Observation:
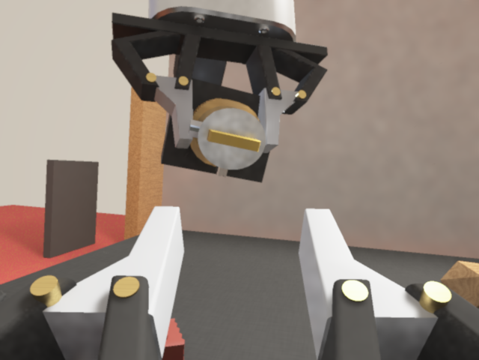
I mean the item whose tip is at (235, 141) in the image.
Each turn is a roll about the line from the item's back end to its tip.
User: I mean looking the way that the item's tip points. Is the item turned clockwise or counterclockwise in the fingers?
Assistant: counterclockwise

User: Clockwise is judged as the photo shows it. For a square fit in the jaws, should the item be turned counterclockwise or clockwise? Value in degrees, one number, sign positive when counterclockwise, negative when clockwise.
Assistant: 7.7

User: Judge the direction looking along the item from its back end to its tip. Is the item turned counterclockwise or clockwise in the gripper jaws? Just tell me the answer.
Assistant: counterclockwise
